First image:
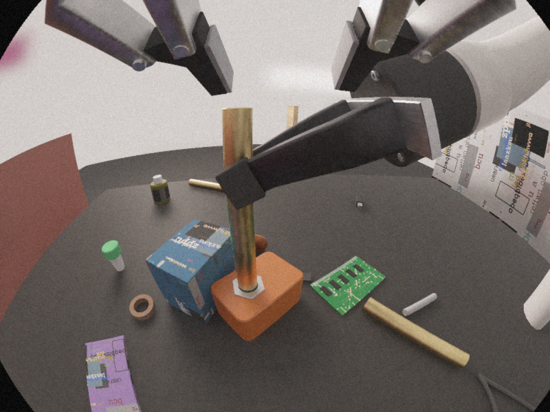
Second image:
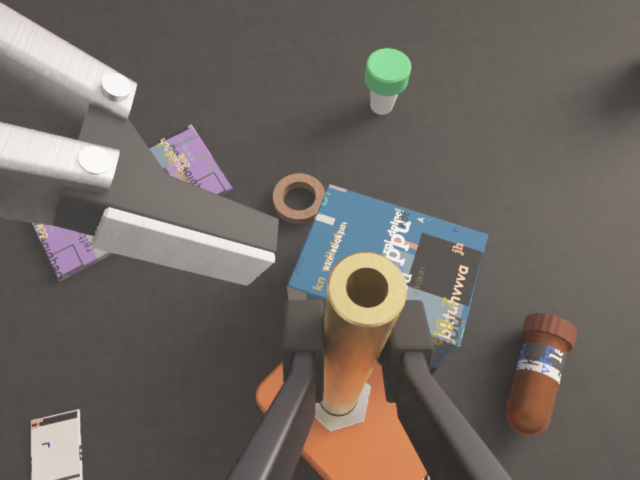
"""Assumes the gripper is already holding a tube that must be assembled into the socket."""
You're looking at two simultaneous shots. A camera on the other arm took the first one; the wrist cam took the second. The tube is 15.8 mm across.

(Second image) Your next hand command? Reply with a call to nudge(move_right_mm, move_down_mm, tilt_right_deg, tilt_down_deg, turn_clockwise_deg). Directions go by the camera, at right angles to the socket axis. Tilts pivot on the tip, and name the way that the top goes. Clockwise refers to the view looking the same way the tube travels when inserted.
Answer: nudge(-0.2, 0.2, 0, 0, 0)
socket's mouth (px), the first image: (248, 284)
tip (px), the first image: (247, 283)
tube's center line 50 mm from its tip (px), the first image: (242, 233)
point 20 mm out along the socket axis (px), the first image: (246, 268)
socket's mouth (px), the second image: (338, 395)
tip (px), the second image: (338, 394)
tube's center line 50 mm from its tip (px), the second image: (345, 368)
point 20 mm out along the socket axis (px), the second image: (340, 386)
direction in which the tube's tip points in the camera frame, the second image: [-0.01, 0.43, 0.90]
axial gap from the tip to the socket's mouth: 2.0 mm
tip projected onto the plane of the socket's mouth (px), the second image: (338, 395)
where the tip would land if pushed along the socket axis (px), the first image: (247, 284)
